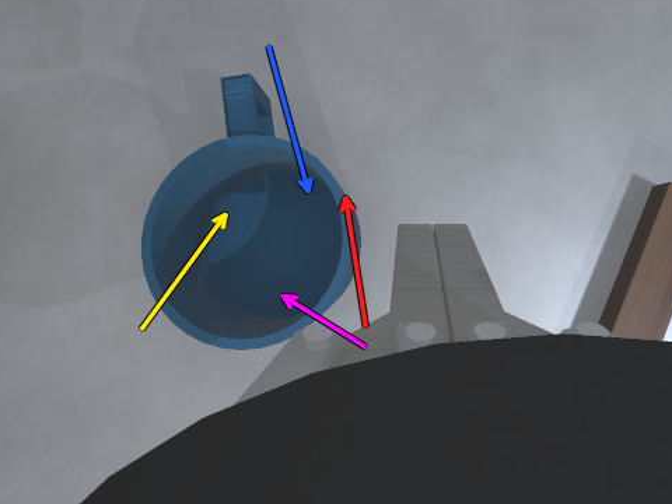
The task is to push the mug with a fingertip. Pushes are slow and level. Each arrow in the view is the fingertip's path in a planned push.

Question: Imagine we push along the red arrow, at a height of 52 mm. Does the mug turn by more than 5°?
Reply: Yes

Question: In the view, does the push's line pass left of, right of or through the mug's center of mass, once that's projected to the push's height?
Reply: Right of it
